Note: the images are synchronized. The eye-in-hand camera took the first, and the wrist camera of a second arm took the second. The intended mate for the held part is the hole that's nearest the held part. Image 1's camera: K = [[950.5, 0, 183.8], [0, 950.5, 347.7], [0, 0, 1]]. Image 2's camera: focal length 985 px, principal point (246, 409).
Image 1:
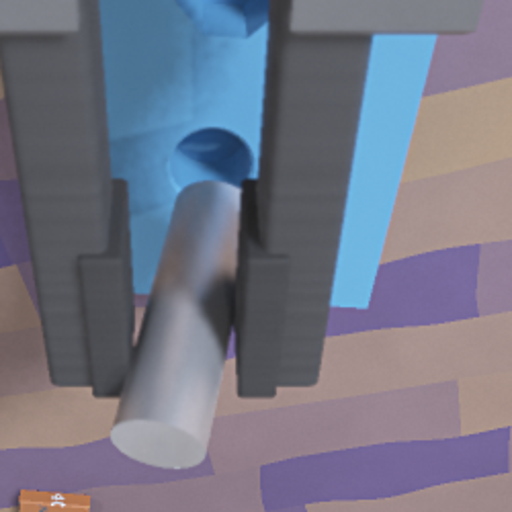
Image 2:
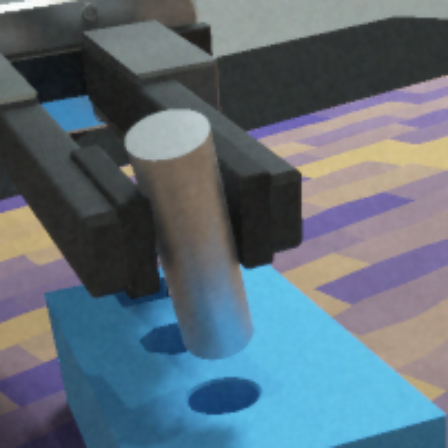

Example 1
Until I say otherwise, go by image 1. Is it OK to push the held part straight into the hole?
Not yet. Tilt the held part's back end 12 degrees right and 16 degrees toward the camera, pivoting on its tip. Move the held part 0.6 mm toward the camera. Then slide it straight in.

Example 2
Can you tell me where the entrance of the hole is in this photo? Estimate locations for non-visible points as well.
(211, 167)

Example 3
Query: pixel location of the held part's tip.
(215, 209)

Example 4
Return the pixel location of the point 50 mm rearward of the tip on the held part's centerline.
(160, 436)

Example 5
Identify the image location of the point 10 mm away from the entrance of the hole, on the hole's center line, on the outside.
(212, 192)

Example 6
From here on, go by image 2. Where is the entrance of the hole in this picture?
(223, 395)

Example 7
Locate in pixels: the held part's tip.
(218, 333)

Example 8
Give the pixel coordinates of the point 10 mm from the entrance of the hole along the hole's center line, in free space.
(218, 356)

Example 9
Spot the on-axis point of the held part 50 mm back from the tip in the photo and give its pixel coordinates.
(169, 142)

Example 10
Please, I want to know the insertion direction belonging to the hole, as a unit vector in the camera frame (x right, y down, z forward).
[0.10, 0.87, 0.48]

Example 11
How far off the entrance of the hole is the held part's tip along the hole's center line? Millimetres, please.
15.5 mm

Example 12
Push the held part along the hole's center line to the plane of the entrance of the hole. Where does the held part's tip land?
(226, 395)

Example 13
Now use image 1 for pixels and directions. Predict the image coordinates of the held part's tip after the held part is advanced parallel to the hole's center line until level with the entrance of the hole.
(213, 169)

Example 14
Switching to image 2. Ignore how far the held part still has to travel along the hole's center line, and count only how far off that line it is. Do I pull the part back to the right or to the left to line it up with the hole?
left
